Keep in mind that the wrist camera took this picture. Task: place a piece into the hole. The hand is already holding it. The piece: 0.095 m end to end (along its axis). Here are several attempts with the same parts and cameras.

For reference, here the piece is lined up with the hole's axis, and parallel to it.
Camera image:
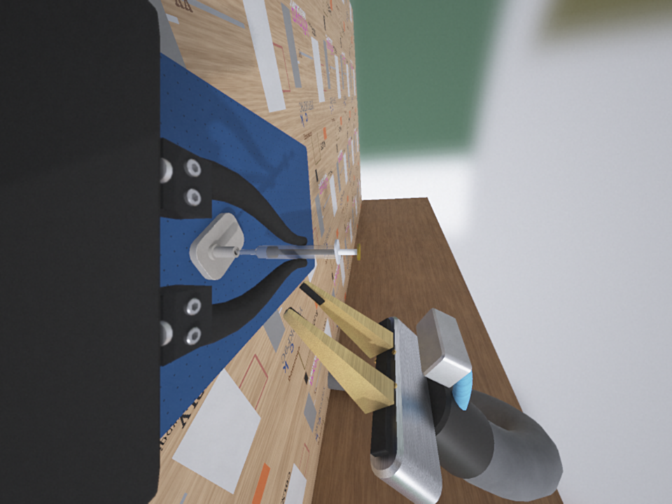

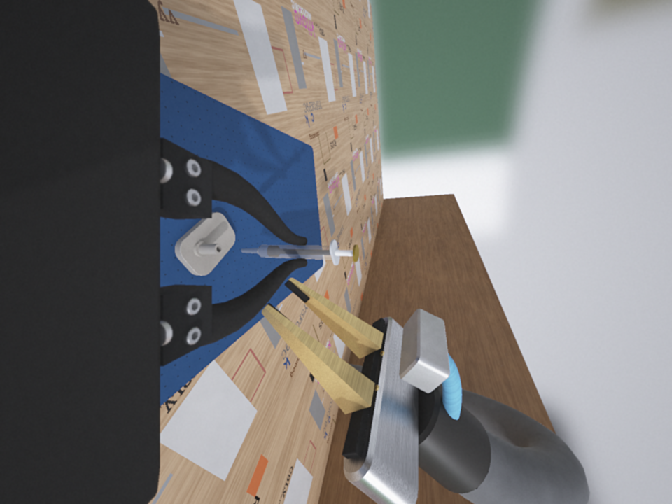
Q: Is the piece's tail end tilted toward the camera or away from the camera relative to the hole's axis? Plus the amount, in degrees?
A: toward, 1.5°
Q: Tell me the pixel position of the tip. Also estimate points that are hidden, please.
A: [242, 250]
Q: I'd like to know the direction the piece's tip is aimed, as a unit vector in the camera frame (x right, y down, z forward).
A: [-0.94, -0.02, 0.33]

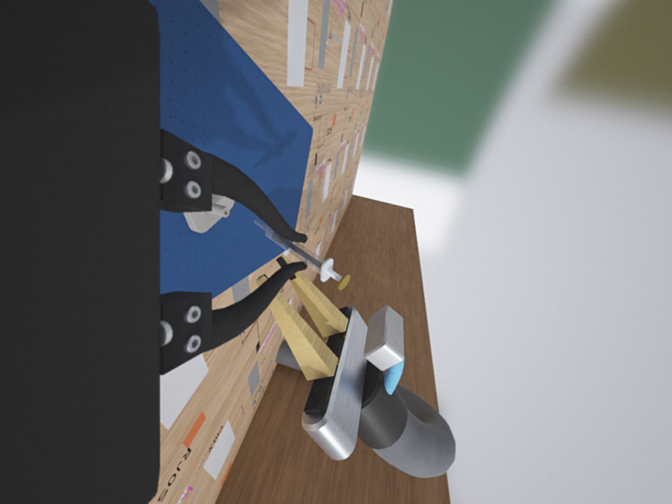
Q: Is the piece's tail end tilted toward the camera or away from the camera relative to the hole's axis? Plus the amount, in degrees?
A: toward, 22.1°
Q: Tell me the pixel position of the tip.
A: [255, 221]
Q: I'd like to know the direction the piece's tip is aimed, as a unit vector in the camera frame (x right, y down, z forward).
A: [-0.77, -0.48, 0.43]

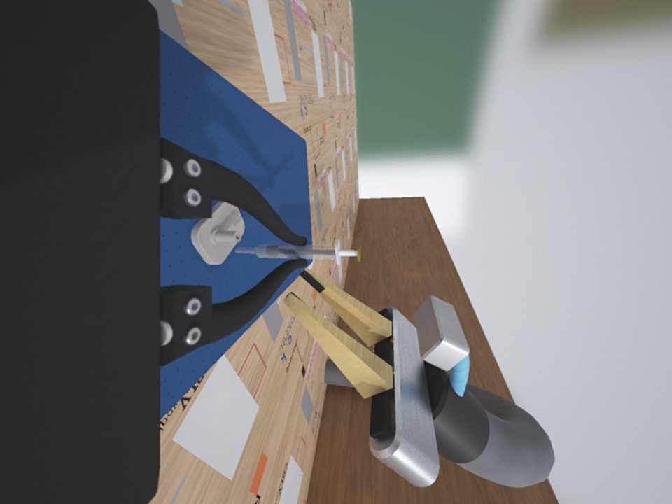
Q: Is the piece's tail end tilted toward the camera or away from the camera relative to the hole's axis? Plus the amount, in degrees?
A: away, 1.0°
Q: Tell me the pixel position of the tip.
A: [236, 250]
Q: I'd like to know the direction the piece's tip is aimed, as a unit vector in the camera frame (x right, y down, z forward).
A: [-0.99, -0.02, 0.16]
